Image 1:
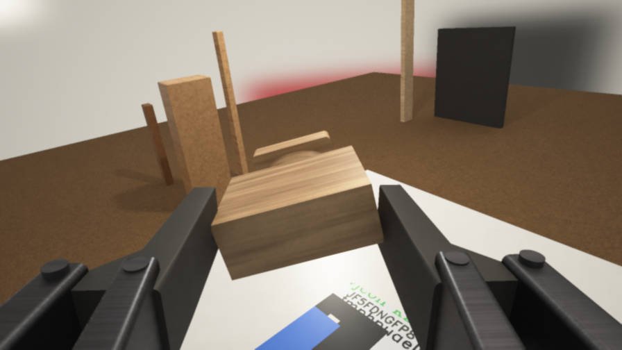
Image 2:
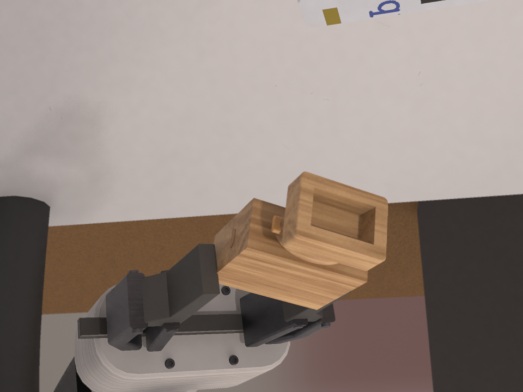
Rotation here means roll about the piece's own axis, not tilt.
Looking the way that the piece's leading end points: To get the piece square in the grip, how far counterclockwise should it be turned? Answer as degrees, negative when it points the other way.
-15
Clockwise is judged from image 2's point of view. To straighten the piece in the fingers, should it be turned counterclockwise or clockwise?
counterclockwise
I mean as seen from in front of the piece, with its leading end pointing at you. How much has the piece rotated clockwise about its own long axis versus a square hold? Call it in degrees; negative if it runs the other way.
+15
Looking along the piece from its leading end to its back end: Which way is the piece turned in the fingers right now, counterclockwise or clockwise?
clockwise
